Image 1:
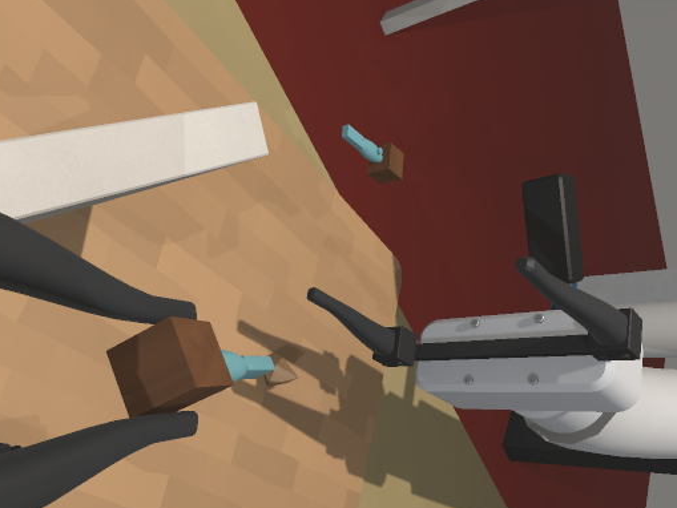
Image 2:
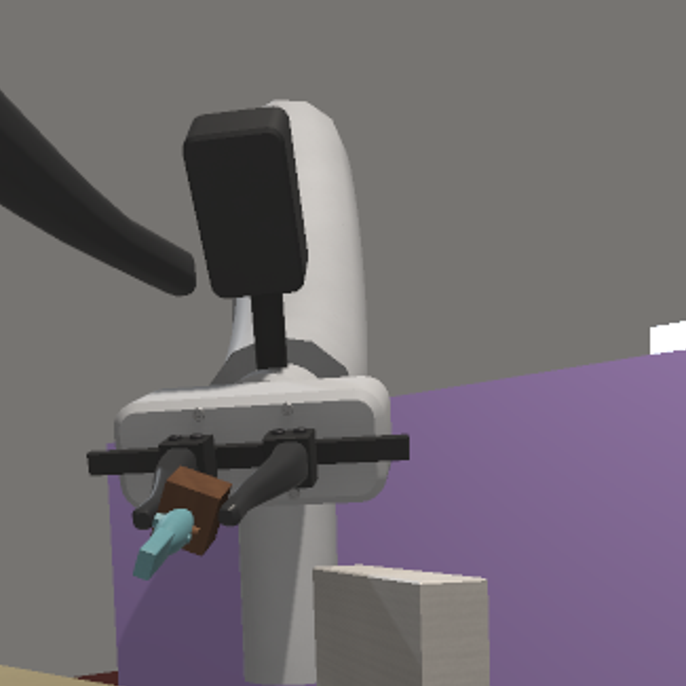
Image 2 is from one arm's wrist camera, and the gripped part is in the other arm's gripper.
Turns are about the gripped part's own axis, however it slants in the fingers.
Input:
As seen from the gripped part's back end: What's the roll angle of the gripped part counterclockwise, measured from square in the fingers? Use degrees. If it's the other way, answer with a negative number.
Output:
22.6
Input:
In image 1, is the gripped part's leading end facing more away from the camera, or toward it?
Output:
away
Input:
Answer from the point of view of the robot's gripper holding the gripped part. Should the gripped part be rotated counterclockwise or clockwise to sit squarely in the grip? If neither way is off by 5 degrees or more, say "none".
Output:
clockwise
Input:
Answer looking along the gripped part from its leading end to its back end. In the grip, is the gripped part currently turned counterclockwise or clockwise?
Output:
clockwise
